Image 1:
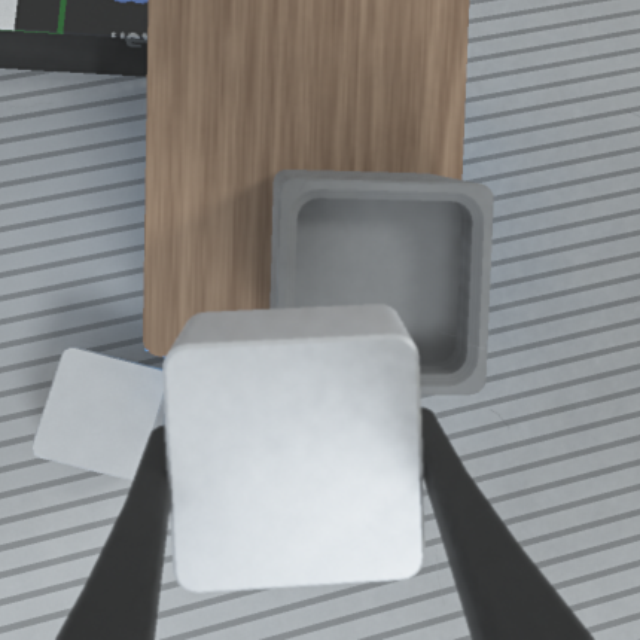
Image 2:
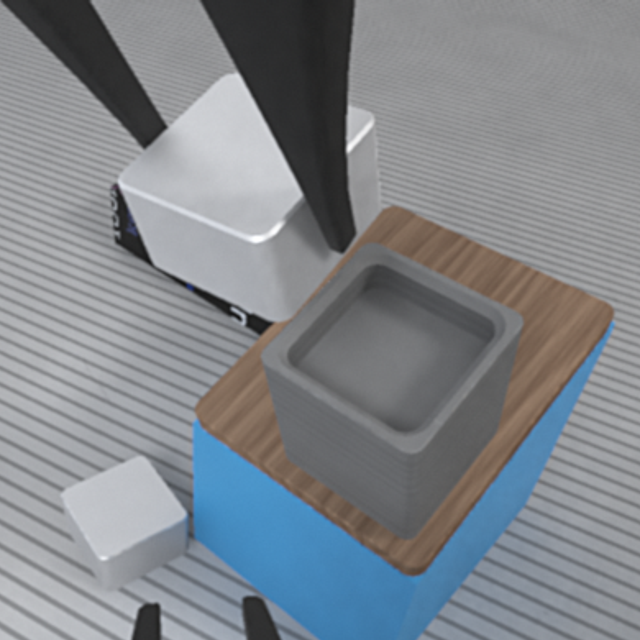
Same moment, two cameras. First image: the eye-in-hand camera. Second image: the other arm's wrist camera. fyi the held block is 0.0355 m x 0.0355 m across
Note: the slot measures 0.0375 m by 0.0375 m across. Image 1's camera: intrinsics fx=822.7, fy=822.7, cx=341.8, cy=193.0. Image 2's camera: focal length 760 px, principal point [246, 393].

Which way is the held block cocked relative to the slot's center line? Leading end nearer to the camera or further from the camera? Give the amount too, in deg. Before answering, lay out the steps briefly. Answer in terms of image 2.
Leading end at [265, 235]
20 mm back along its center line: [245, 155]
If it were straight, that would be at [250, 157]
The difference has a component of 2.6 px further from the camera
At about 3.77 px/mm, that's 2.6 / 3.77 = 0.7 mm
Its back end leans asin(0.7 / 20) = 2° that way, so its leading end points nearer to the camera
Answer: Nearer, 2°

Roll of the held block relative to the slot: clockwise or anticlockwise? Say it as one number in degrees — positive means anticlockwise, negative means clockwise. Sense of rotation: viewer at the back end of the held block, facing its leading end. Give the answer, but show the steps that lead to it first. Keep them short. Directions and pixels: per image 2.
Across its leading end, its midline runs from [213, 292] to [313, 181]
Matched to the slot, that would run from [208, 290] to [318, 183]
So it's rolled about 4° anticlockwise
Answer: 4

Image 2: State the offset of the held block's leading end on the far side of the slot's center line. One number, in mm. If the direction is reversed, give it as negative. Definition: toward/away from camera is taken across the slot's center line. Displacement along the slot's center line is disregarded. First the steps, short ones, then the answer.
Image 2: leading end at [265, 235], slot at [389, 337]
Image 1: leading end at [296, 413], slot at [384, 289]
Let g be the gap along the axis, d the offset away from image 2's camera, and s the offset to the right in image 2
s ≈ -24.4 mm
In image 2 it looks 21.0 mm out along the axis: 0.58 g + 0.81 d + 0.09 s = 21.0
In image 1 it looks 5.8 mm out along the axis: 0.24 g - 0.97 d = 5.8
Solving: g = 35.9 mm, d = 2.9 mm
Answer: 2.9
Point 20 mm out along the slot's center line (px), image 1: [401, 308]
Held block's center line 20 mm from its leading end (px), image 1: [296, 460]
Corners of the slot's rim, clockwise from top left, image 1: [298, 198], [475, 202], [468, 377], [293, 376]
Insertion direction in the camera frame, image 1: [-0.11, -0.07, 0.99]
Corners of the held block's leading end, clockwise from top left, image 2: [250, 159], [384, 206], [283, 326], [150, 263]
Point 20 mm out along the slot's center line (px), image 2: [389, 282]
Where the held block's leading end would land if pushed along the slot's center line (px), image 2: [286, 338]
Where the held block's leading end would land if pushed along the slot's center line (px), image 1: [287, 356]
